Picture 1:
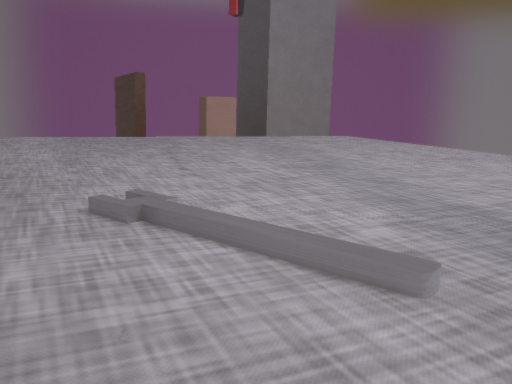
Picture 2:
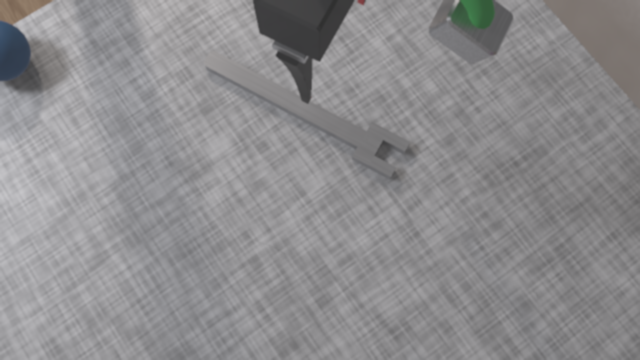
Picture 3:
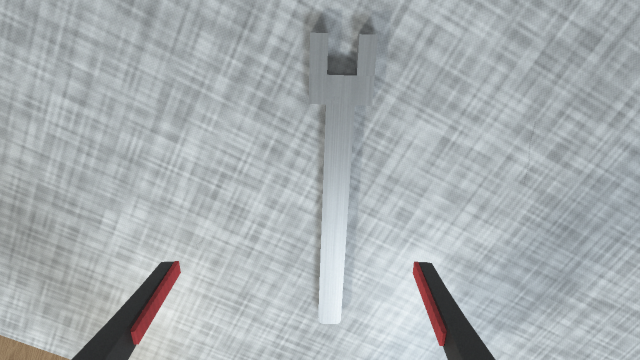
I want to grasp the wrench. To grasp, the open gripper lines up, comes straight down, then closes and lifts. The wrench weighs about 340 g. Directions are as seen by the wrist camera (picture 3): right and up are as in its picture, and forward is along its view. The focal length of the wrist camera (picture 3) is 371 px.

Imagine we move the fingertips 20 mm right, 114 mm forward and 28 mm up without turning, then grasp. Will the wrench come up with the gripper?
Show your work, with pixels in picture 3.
Open fingertips: (271, 186) and (400, 186)
Their height above the table: 3 mm
Way in: clear.
The fingers overlap it by 7 mm from their tips.
Width at the pads: 17 mm
Once gripped, the pads press on it head-on.
Weight: about 340 g
Center of mass: (335, 185), 2 mm horizontally from the middle of where it's gripped
The pads can hold that.
Answer: Yes.
